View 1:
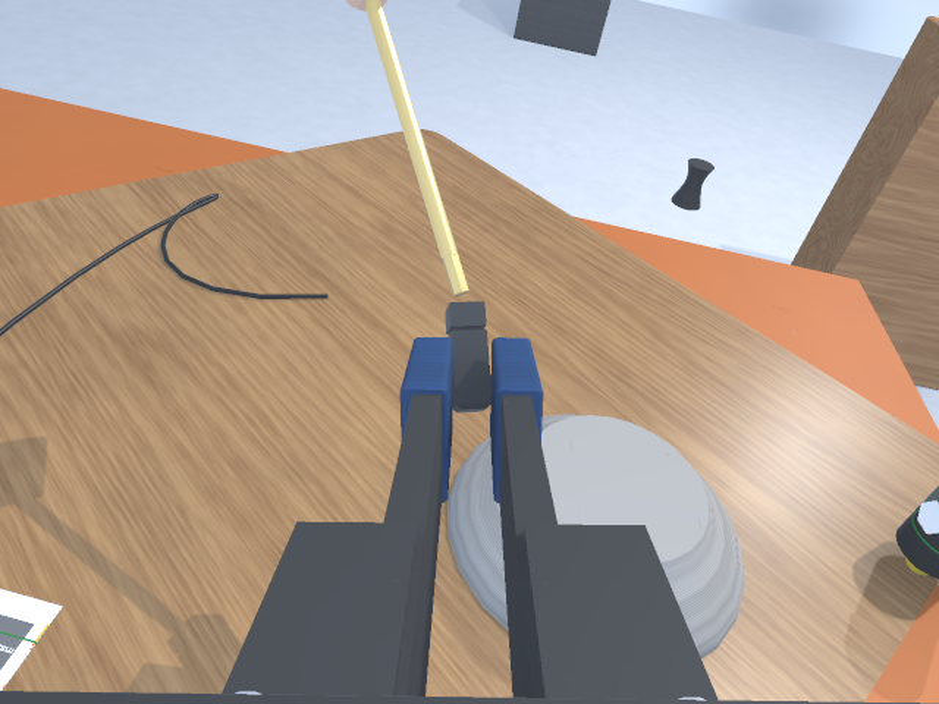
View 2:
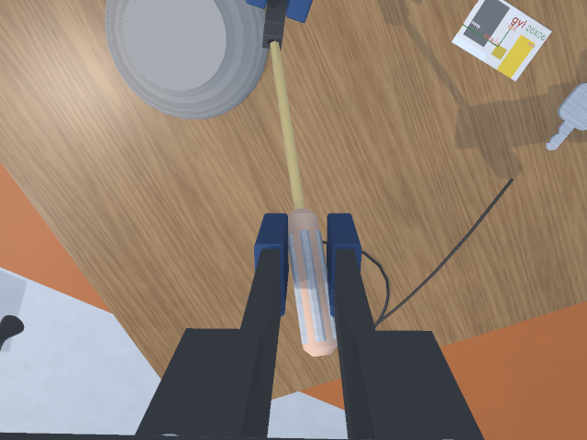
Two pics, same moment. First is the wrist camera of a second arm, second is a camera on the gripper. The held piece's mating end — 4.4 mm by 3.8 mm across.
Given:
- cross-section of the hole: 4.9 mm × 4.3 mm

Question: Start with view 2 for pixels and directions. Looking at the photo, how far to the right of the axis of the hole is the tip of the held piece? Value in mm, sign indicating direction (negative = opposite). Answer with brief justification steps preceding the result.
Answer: Tip at (274, 43), hole at (272, 43)
Gap along the axis ≈ 2.4 mm
Pushed straight in, it lands at (274, 39)
Its miss has a component of 2.1 px right
Scale that way ≈ 2.18 px/mm
Offset = 2.1 / 2.18 = 1.0 mm
Answer: 1.0
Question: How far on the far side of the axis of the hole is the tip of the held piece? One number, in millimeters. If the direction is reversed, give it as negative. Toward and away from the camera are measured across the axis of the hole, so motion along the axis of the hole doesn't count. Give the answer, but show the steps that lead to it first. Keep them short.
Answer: View 2: tip at (274, 43), hole at (272, 43)
View 1: tip at (461, 294), hole at (464, 306)
Let g be the gap along the axis, d the offset away from view 2's camera, and s the offset to the right in view 2
s ≈ 1.0 mm
In view 2 it looks 0.2 mm out along the axis: 0.8 g + 0.6 d = 0.2
In view 1 it looks 3.1 mm out along the axis: 0.97 g - 0.24 d + 0.04 s = 3.1
Solving: g = 2.4 mm, d = -2.9 mm
Answer: -2.9
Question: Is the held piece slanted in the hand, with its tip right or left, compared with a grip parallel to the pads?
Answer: Left
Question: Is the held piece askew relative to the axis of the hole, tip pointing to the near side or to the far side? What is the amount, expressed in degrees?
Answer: Far side, 3°
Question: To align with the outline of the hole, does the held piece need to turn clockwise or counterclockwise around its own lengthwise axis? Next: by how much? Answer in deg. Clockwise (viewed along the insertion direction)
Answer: Unclear from this view: probably between 31° clockwise and 7° counterclockwise. A closer look or another angle would help.
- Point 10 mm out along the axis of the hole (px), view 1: (461, 268)
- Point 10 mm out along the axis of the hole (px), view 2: (269, 61)
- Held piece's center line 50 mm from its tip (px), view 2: (289, 142)
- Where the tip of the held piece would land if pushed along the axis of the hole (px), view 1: (462, 303)
